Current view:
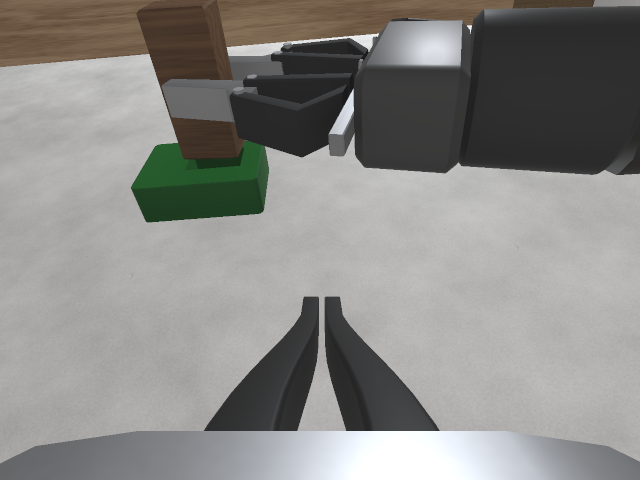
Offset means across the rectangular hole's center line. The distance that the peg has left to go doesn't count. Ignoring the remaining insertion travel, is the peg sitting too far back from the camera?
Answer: No.
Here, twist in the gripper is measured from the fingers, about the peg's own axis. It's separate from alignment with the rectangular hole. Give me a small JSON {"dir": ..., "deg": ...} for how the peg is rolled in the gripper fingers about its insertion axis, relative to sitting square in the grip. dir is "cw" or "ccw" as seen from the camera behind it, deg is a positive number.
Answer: {"dir": "ccw", "deg": 11}
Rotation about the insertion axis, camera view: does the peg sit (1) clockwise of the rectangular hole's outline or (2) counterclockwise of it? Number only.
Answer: 1
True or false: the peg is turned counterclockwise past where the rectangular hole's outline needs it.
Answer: False
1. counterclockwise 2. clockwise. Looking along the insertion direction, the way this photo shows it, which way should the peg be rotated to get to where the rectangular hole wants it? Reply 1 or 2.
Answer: 1
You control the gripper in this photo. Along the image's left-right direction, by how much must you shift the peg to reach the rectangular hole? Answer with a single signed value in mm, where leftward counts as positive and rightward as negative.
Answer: +1 mm
